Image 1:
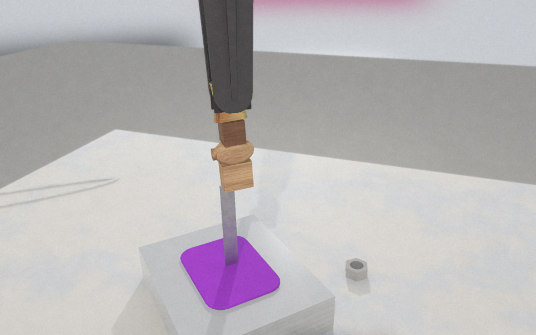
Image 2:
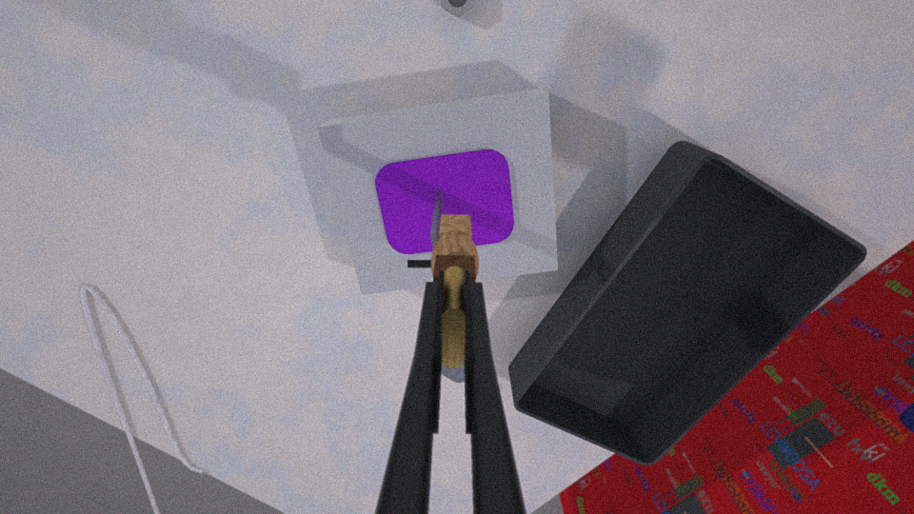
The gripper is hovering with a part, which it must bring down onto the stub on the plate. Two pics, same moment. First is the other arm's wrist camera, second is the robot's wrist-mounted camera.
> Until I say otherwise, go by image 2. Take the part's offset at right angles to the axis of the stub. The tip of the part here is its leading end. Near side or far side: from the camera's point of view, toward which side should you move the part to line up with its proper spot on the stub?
Far side

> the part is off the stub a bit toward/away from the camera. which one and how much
toward, 5.2 mm

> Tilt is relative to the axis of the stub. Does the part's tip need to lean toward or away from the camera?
It needs to lean away from the camera.

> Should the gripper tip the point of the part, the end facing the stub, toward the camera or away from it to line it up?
Away from it

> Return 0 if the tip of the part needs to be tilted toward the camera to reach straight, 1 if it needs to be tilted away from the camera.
1

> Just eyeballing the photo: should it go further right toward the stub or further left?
It should go further left.

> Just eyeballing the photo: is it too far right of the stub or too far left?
It's too far right.

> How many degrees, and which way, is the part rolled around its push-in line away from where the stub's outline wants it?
9.0° clockwise.
